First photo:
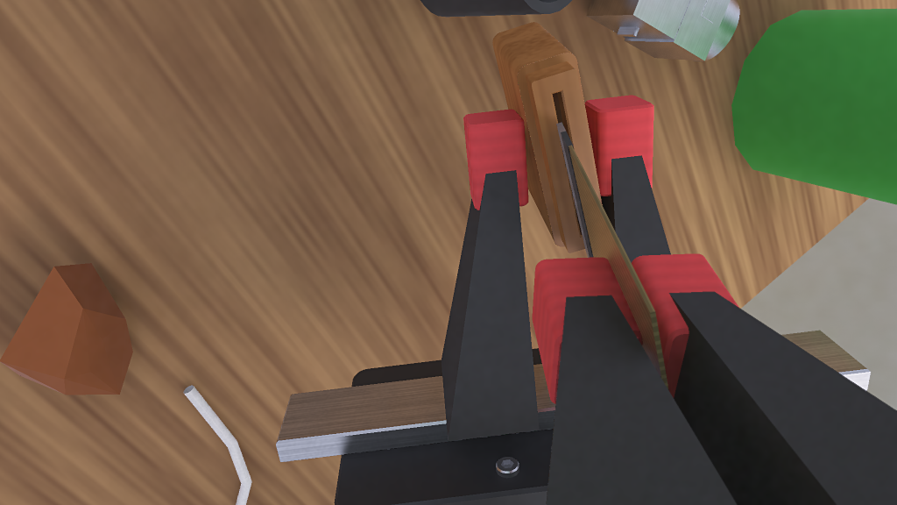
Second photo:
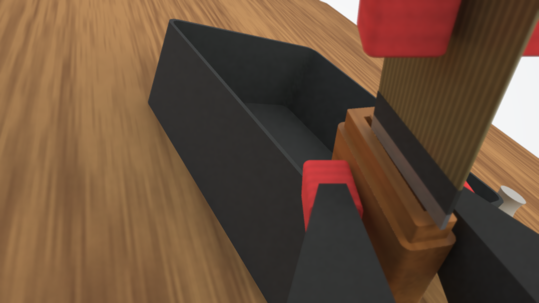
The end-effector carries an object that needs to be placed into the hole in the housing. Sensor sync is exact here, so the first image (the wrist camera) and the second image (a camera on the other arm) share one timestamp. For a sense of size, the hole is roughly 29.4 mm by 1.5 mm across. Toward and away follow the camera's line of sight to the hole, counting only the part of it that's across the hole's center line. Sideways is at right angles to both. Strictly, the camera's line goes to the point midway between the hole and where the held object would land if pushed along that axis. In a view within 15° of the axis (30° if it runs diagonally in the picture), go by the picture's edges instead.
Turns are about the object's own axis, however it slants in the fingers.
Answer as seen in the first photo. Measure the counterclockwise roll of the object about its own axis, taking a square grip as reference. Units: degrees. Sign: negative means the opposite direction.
16
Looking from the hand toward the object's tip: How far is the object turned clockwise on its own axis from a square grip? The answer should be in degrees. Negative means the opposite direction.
-16
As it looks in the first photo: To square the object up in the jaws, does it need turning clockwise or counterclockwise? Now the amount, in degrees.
clockwise, 16°
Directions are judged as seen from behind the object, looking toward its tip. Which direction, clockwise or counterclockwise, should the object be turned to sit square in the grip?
clockwise
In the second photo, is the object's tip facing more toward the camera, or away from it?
away
